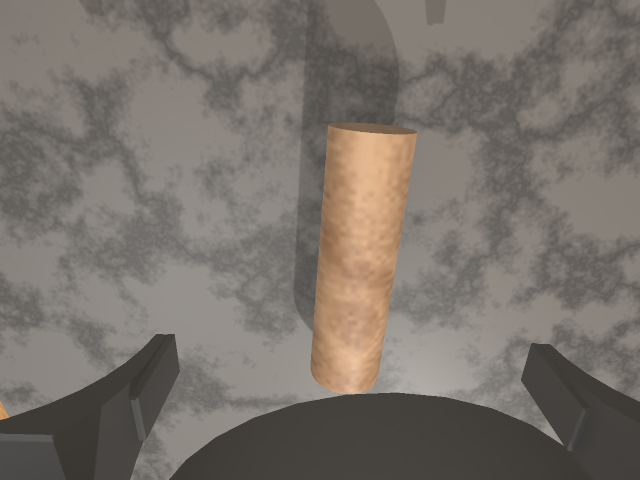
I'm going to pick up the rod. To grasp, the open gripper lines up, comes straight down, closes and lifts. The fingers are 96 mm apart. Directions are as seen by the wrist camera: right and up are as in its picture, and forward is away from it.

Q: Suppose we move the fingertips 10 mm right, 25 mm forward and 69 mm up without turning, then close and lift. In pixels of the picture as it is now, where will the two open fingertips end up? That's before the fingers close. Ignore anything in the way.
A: (232, 127) and (514, 135)

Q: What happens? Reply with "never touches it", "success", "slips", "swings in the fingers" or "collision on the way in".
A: success

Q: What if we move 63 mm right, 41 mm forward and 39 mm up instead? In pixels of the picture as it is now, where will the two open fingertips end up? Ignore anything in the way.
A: (380, 220) and (630, 226)

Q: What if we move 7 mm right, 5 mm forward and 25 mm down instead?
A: (209, 435) and (541, 443)

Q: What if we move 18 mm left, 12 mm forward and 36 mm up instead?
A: (132, 222) and (445, 231)
